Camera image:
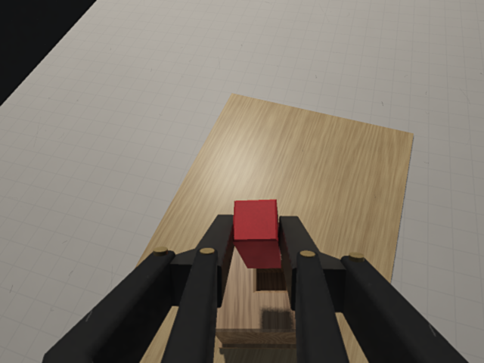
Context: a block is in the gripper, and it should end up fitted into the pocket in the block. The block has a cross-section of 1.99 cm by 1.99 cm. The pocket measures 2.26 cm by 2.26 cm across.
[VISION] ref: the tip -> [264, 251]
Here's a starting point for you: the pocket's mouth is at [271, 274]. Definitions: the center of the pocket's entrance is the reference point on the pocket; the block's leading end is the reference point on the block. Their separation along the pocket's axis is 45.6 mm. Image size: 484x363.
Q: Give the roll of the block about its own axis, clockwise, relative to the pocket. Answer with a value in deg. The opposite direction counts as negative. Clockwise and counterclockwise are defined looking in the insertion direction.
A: +1
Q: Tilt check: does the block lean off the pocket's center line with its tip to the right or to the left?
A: right
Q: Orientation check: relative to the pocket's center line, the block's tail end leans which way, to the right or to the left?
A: left
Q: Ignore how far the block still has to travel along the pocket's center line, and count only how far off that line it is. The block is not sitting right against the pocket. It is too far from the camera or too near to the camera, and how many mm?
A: Too near to the camera, by 2.1 mm.
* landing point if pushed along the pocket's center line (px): [265, 277]
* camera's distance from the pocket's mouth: 23.6 cm
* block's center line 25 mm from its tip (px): [260, 239]
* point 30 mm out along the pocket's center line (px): [271, 258]
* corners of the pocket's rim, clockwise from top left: [255, 259], [285, 259], [288, 289], [255, 290]
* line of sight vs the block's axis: 16°
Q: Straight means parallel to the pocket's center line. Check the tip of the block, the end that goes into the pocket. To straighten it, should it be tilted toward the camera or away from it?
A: Toward the camera
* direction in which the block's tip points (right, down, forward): [0.14, 0.46, 0.87]
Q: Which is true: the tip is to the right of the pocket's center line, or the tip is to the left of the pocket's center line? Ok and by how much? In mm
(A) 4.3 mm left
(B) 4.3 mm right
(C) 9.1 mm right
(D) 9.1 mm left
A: A
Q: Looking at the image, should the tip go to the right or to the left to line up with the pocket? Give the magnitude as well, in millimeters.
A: 4.3 mm right
